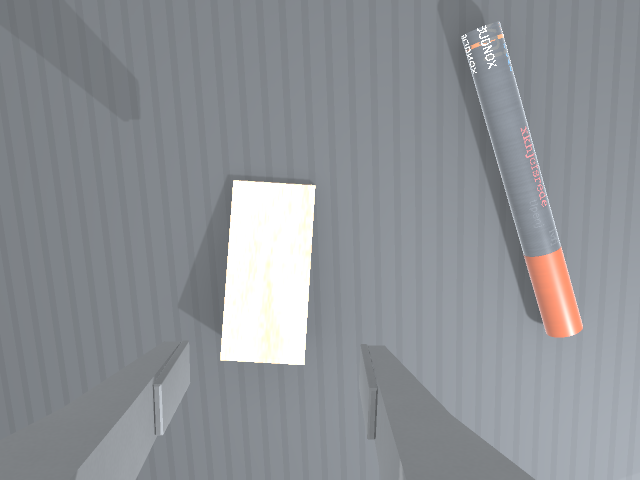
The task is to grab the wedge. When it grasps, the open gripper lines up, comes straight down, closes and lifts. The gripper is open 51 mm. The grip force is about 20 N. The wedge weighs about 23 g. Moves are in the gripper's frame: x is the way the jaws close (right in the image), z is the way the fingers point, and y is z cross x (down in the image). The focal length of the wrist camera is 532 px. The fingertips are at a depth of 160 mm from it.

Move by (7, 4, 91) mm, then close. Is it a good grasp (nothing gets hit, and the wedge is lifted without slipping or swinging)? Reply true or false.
false

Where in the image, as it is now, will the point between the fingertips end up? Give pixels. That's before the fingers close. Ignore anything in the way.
(305, 290)
